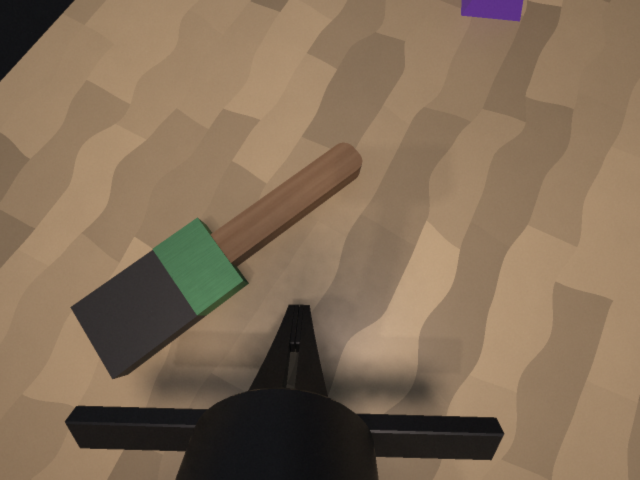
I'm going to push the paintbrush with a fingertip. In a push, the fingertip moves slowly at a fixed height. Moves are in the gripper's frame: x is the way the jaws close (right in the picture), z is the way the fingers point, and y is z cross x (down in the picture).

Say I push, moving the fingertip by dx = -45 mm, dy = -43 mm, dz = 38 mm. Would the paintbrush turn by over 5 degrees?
Yes.

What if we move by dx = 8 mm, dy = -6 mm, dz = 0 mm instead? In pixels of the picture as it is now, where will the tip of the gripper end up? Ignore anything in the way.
(316, 298)

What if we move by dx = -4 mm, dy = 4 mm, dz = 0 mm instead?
(290, 315)

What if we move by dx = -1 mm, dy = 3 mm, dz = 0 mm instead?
(296, 312)
